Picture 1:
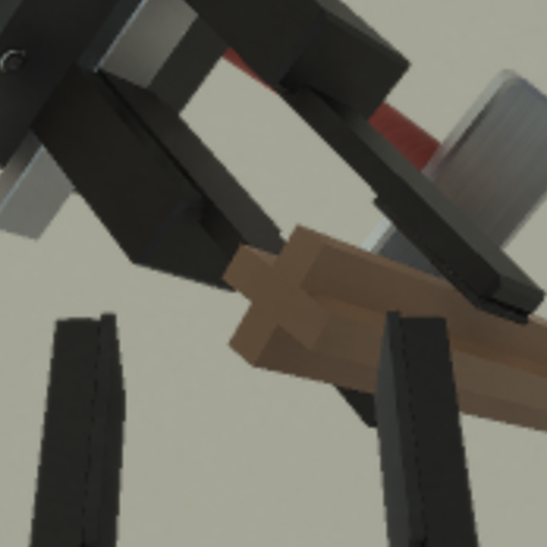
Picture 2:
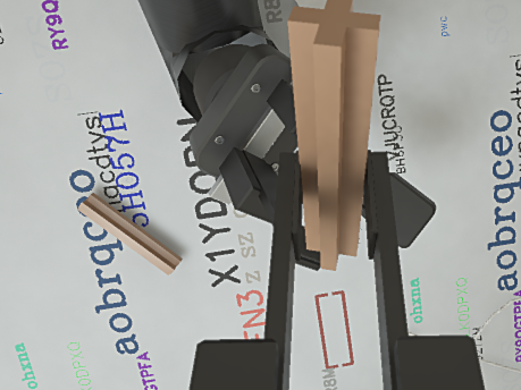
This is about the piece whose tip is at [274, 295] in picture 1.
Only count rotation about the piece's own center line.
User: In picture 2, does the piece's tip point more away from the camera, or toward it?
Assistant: away
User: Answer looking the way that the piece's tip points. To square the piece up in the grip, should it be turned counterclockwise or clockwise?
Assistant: counterclockwise
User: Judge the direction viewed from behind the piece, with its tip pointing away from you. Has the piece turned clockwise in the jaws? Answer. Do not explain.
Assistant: yes
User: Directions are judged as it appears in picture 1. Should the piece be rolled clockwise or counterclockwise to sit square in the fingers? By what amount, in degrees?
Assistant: clockwise, 10.0°
